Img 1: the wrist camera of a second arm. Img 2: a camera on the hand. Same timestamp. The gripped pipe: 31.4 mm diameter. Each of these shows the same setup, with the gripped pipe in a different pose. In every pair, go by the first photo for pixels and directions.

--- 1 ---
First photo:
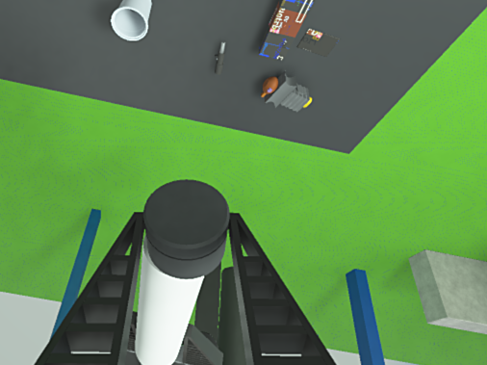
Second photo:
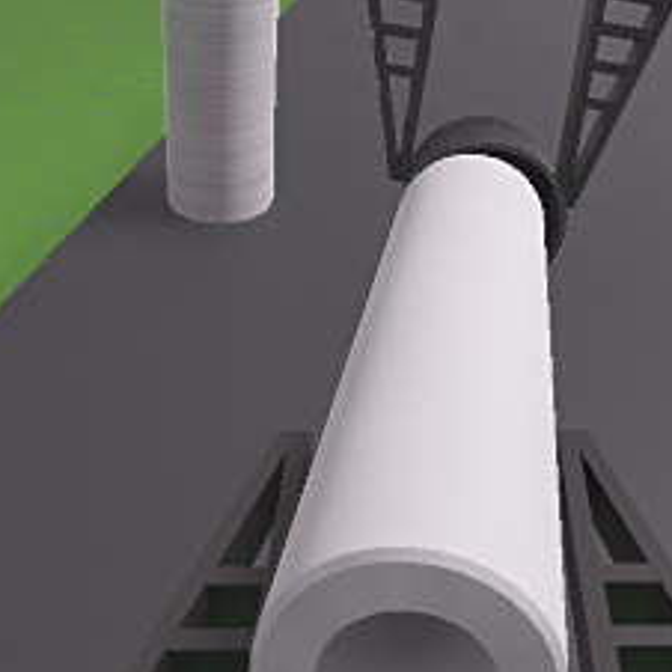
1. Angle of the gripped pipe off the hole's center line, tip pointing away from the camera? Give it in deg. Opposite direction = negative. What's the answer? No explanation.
-1
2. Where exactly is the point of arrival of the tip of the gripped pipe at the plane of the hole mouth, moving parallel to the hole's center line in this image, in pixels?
(177, 241)
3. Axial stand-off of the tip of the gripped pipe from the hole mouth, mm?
2.5 mm

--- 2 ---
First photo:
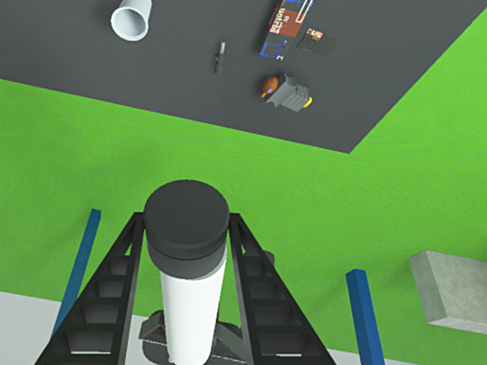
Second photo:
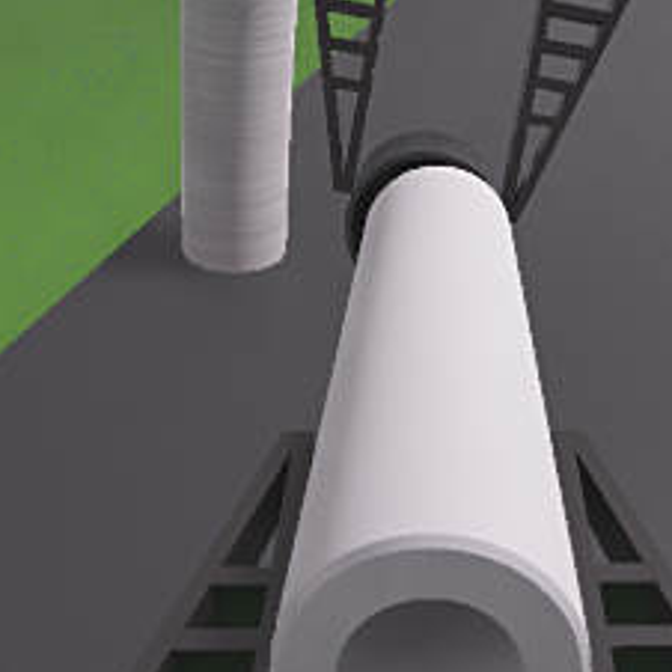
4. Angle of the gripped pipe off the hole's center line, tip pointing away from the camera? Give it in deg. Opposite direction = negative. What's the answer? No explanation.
-2
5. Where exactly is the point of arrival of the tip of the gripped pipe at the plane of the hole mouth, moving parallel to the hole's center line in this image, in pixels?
(192, 243)
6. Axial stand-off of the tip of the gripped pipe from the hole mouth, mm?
3.9 mm

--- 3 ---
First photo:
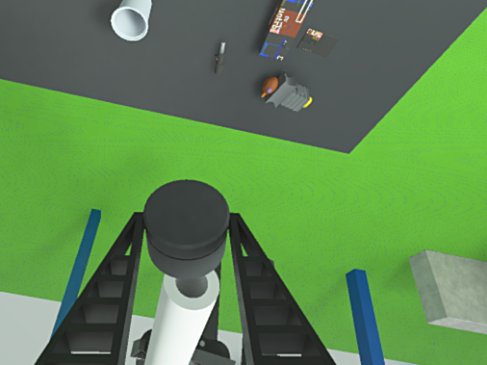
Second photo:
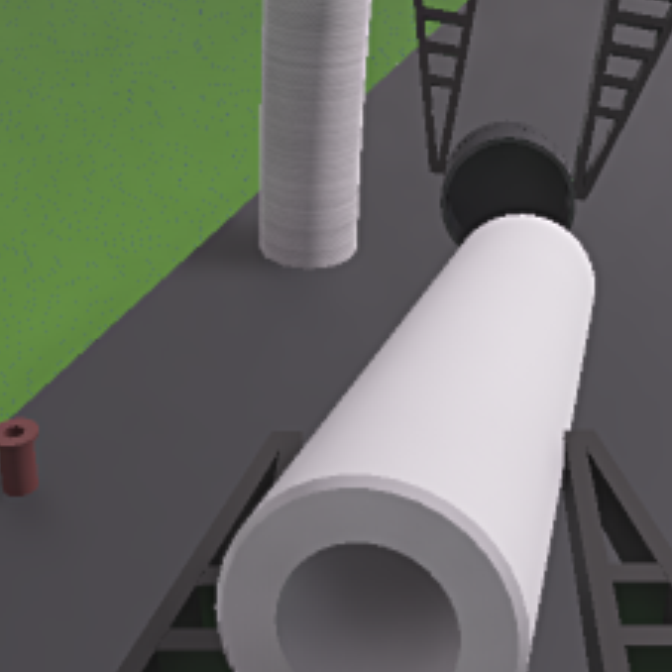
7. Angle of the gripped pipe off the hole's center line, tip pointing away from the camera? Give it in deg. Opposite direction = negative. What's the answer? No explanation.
+3
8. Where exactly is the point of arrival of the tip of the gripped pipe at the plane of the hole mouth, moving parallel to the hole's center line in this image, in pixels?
(193, 232)
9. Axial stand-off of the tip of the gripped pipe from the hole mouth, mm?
47.4 mm

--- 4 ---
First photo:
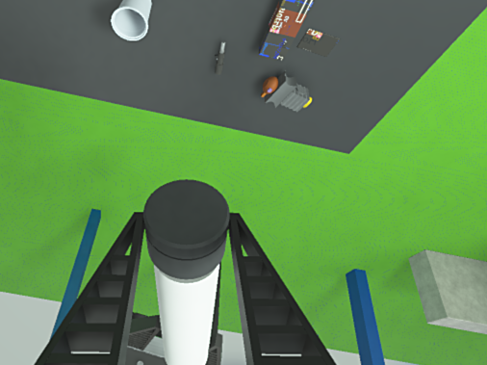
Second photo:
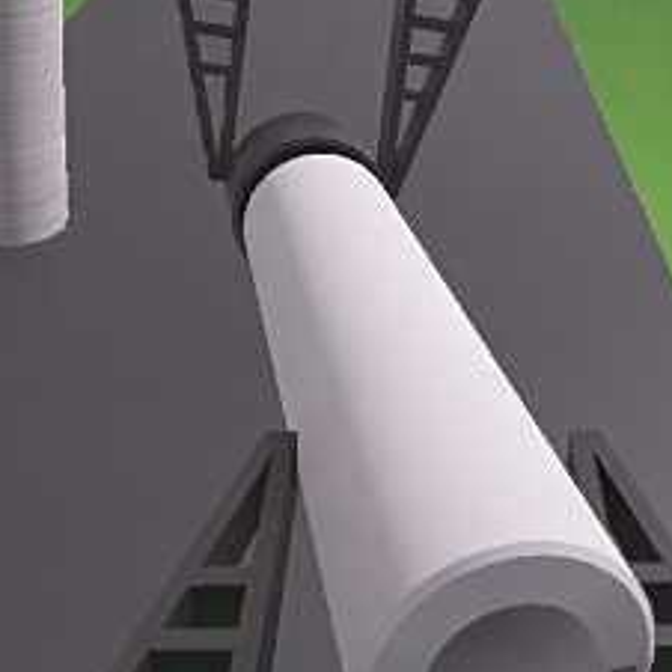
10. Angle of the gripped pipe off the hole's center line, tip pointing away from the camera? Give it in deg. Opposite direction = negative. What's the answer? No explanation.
0
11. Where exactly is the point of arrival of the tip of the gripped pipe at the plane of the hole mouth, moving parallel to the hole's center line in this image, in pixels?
(186, 242)
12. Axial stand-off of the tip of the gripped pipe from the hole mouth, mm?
6.9 mm

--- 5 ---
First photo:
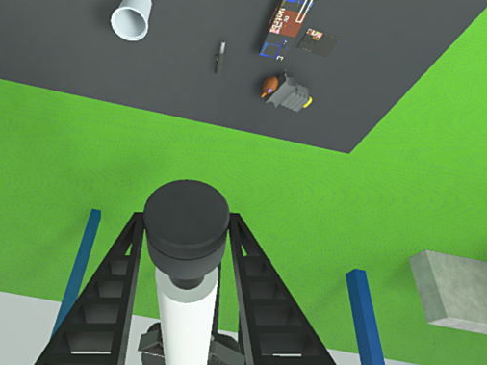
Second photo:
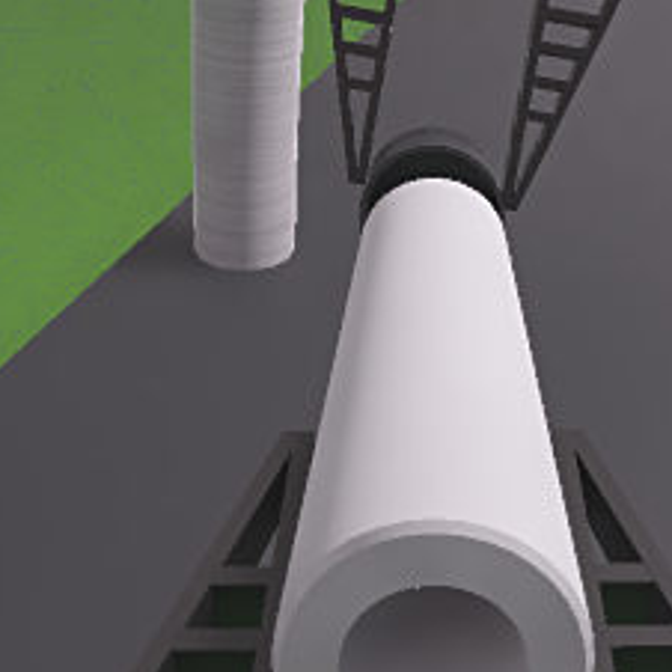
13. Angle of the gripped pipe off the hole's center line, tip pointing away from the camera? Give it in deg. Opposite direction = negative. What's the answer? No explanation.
0
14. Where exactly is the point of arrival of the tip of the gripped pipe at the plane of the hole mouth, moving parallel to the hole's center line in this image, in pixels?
(186, 243)
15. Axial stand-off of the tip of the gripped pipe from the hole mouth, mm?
25.7 mm
